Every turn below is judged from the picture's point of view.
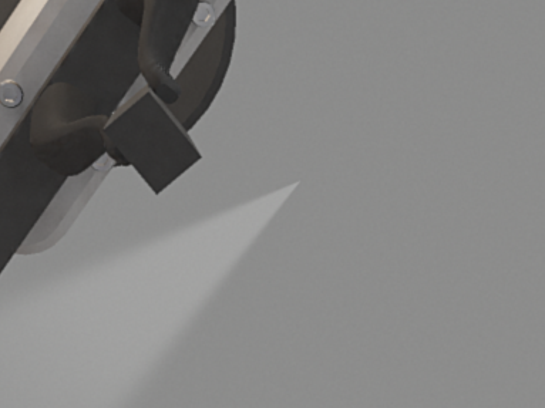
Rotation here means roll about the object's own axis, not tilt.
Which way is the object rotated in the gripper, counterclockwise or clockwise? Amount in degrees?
14.2° clockwise
